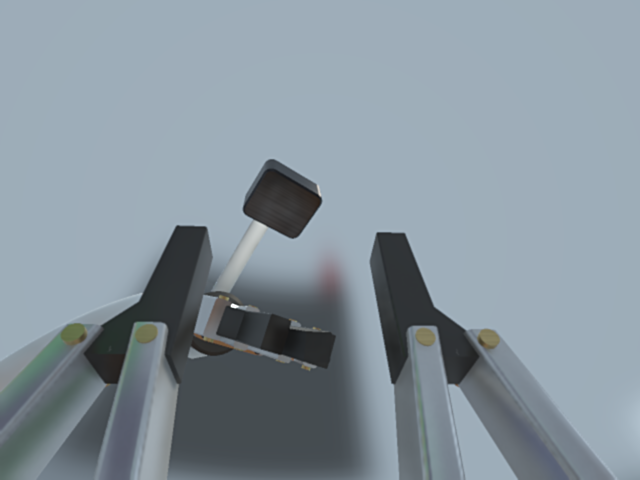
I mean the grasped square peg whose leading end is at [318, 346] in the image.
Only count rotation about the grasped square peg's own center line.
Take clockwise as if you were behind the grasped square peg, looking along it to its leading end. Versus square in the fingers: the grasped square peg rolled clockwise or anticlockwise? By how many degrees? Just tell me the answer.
14 degrees clockwise
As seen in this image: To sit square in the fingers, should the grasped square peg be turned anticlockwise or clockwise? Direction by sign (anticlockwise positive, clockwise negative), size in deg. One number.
-14
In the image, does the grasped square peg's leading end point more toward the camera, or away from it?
Toward
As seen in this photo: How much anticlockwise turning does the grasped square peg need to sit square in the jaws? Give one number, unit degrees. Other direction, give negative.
-14
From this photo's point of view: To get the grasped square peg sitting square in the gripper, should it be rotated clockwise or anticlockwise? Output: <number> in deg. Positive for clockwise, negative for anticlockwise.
14
